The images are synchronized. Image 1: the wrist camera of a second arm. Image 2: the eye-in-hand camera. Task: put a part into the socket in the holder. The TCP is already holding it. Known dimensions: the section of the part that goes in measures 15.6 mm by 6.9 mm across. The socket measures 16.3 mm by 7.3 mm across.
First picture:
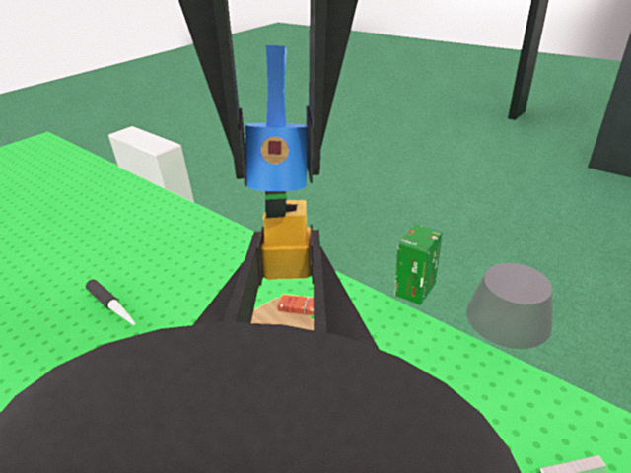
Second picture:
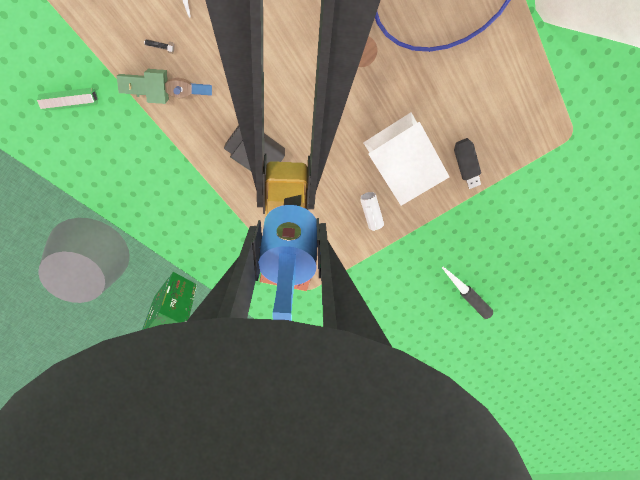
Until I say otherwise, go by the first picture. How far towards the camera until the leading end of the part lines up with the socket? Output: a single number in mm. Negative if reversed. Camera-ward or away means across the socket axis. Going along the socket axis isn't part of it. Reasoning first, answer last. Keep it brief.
The first picture: tip at (276, 213), socket at (285, 207)
The second picture: tip at (292, 207), socket at (285, 222)
Let g be the gap along the axis, d the offset away from the first picture's camera, and s the offset to the right in the first picture
s ≈ -3.6 mm
In the first picture it looks -1.8 mm out along the axis: 0.97 g + 0.23 d = -1.8
In the second picture it looks -6.3 mm out along the axis: 0.72 g + 0.69 d + 0.05 s = -6.3
Solving: g = 0.3 mm, d = -9.2 mm
Answer: -9.2

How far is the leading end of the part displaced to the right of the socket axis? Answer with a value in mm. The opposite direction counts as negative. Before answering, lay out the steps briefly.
Tip at (276, 213), socket at (285, 207)
Gap along the axis ≈ 0.3 mm
Pushed straight in, it lands at (276, 214)
Its miss has a component of 9.6 px to the left
Scale that way ≈ 2.69 px/mm
Offset = 9.6 / 2.69 = 3.6 mm
Answer: -3.6

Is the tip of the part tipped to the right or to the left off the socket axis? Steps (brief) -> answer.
Tip at (276, 213)
50 mm back along its center line: (276, 66)
If it were straight, that would be at (268, 66)
The difference has a component of 8.4 px to the right
At about 3.03 px/mm, that's 8.4 / 3.03 = 2.8 mm
Its back end leans asin(2.8 / 50) = 3° that way, so its tip points to the left
Answer: Left
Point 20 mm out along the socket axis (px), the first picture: (283, 155)
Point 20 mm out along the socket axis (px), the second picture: (284, 258)
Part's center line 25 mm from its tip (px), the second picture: (288, 253)
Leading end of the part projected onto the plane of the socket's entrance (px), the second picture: (292, 206)

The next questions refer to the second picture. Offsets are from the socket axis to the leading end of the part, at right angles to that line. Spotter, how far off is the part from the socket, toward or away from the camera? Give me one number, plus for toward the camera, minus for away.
+9.5 mm

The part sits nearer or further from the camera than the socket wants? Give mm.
Nearer, 9.5 mm.

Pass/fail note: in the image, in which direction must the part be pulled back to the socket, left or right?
Left

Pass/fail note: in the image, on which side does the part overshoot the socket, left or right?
Right

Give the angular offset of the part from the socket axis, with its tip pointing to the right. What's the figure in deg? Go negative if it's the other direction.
3

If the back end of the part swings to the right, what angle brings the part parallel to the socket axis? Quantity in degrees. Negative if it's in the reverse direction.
3
